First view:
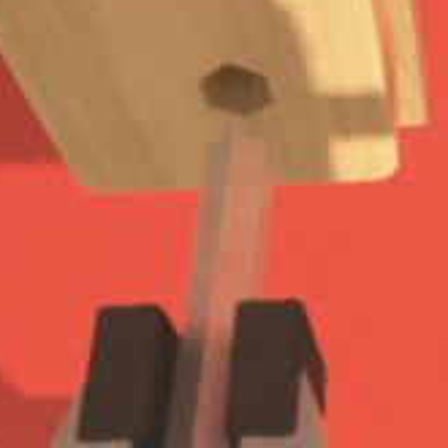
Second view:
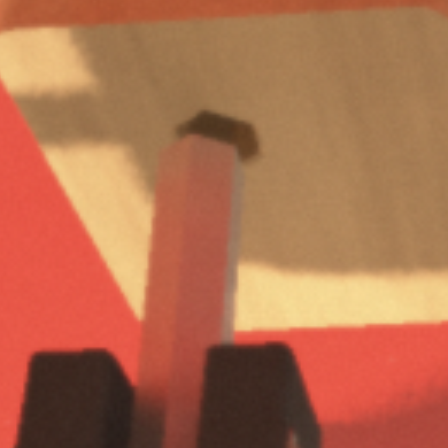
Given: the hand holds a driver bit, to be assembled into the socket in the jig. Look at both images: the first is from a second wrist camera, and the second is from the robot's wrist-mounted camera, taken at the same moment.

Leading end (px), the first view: (242, 150)
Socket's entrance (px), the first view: (237, 94)
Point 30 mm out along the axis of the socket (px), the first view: (214, 286)
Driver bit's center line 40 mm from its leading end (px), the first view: (207, 425)
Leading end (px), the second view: (202, 158)
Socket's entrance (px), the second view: (217, 143)
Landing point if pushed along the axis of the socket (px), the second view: (207, 116)
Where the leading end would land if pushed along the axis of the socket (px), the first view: (245, 118)

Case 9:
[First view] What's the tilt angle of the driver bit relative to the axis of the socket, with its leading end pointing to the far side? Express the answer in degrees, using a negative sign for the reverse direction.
-1

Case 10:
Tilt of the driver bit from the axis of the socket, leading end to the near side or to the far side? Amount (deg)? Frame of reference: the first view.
Near side, 1°

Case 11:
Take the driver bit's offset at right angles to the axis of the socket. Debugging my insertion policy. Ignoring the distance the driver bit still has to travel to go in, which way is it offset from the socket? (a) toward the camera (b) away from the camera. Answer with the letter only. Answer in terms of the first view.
b

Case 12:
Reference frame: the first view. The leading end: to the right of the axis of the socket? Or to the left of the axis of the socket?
Right

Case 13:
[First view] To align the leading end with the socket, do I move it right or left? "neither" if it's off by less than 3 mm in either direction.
neither
